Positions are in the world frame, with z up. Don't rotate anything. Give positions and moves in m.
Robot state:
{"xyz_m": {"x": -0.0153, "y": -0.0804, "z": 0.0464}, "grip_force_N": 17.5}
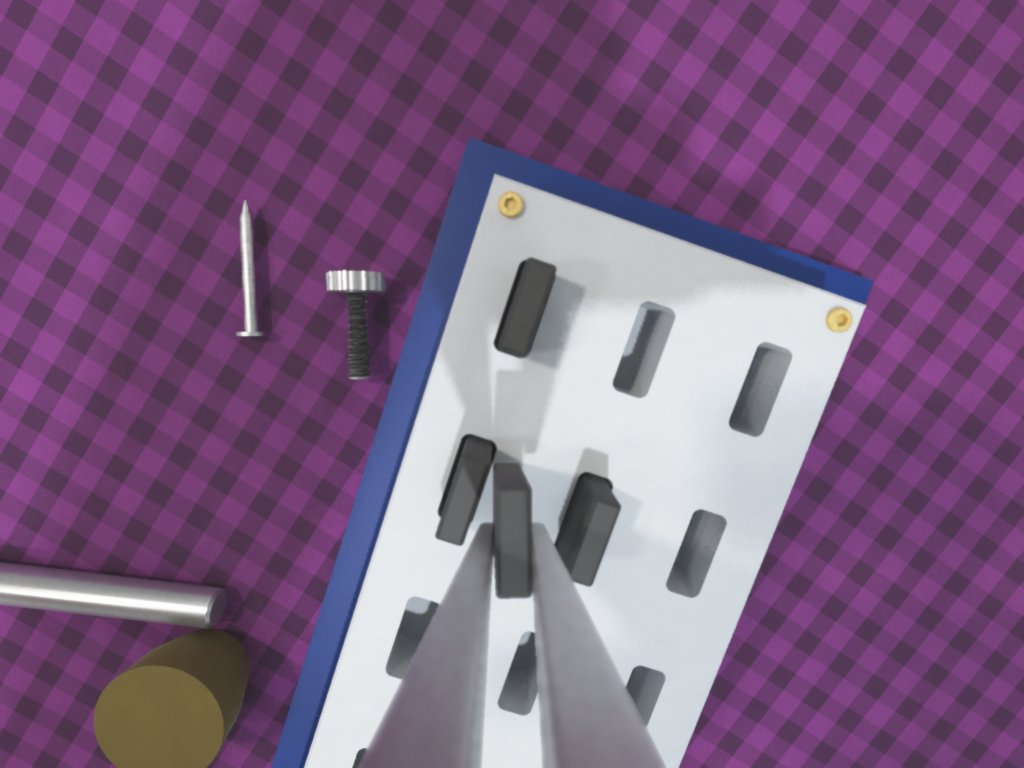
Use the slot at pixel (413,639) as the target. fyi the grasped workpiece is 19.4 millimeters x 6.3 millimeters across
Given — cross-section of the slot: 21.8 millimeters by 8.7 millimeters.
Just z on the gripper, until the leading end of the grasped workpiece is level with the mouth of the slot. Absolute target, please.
{"x": -0.0153, "y": -0.0804, "z": 0.0429}
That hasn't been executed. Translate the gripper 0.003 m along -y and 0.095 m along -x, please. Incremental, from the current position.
{"x": -0.0950, "y": -0.0030, "z": 0.0000}
